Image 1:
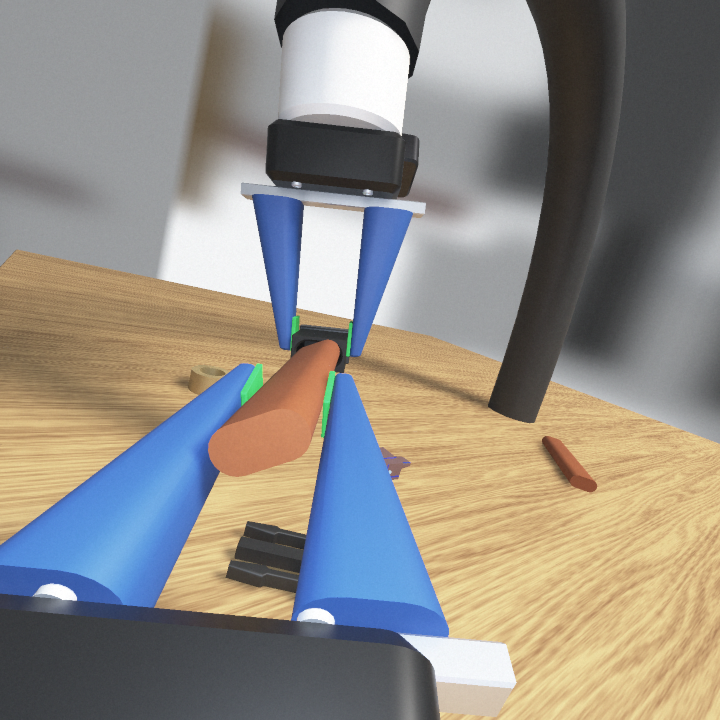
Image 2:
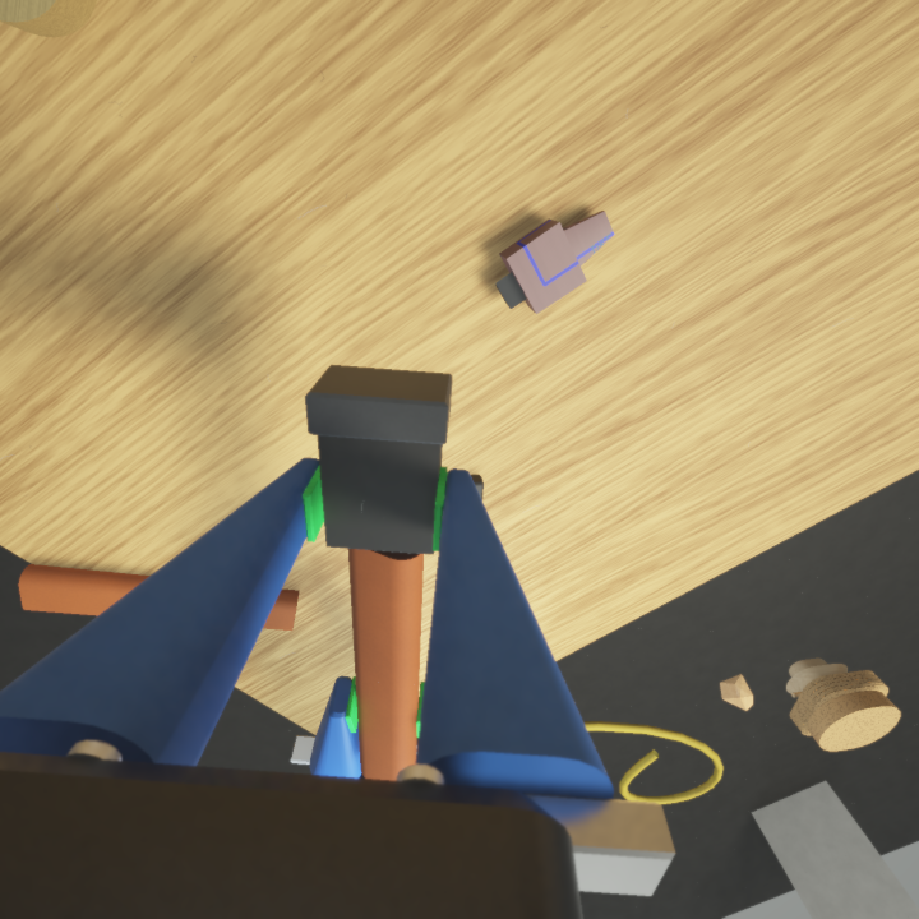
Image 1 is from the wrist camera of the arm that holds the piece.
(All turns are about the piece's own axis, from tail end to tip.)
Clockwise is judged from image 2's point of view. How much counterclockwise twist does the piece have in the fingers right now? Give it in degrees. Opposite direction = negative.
-24.6

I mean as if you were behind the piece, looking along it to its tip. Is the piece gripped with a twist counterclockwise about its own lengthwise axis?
yes
